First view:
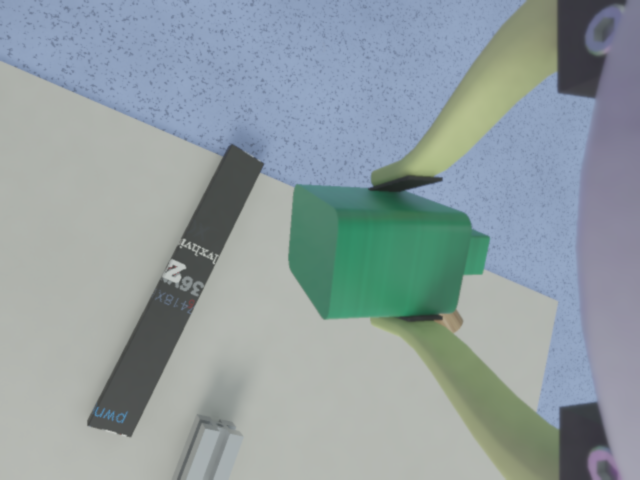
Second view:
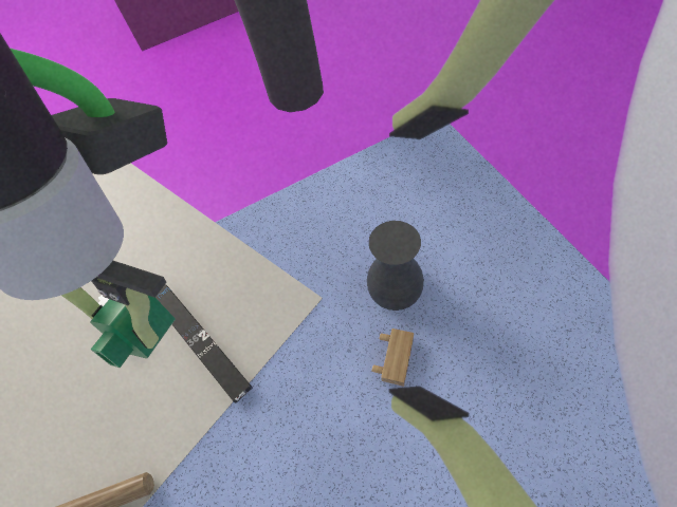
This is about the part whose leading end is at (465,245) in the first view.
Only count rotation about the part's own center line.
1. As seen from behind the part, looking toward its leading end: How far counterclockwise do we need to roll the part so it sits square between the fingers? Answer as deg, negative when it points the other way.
+17

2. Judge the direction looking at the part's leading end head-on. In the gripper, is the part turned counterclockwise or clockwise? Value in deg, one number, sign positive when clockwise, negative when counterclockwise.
-17

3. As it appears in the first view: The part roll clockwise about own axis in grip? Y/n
Yes

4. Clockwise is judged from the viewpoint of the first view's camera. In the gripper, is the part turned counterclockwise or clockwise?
Clockwise

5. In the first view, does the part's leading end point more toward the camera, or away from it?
Away
